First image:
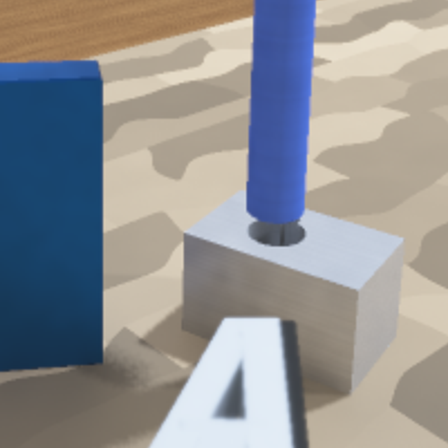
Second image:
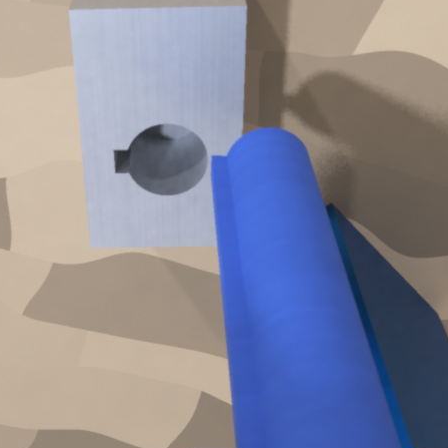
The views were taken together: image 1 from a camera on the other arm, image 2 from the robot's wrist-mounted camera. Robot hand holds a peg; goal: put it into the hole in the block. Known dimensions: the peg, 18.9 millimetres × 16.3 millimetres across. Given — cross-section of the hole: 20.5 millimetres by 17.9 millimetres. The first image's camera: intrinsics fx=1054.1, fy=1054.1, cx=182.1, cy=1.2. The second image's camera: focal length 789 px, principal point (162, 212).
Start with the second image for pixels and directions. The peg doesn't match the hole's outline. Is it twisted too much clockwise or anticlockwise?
clockwise
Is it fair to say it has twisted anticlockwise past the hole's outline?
No
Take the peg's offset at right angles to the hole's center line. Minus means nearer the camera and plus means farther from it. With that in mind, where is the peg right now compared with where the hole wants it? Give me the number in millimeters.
-6.8 mm
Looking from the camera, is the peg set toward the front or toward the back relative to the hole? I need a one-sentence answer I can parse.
It is set toward the front.
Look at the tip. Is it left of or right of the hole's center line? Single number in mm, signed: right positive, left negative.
20.2
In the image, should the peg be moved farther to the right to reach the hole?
No
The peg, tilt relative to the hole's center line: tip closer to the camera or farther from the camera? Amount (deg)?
0°
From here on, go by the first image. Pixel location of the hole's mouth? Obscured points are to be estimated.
(276, 231)
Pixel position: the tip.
(274, 210)
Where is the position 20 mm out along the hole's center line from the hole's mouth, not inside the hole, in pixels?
(279, 171)
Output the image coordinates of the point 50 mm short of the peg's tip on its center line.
(283, 40)
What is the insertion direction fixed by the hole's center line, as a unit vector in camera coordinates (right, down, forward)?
[-0.02, 0.96, 0.28]
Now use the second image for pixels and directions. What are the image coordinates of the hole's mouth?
(167, 160)
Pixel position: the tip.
(266, 164)
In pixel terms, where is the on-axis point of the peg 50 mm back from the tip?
(304, 340)
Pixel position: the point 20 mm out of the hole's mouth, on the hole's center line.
(167, 209)
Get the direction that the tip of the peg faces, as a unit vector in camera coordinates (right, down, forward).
[0.01, -0.54, 0.84]
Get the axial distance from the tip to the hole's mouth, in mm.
18.2 mm
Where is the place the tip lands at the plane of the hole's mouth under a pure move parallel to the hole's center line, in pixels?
(257, 122)
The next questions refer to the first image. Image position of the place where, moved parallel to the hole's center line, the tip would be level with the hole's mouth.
(272, 268)
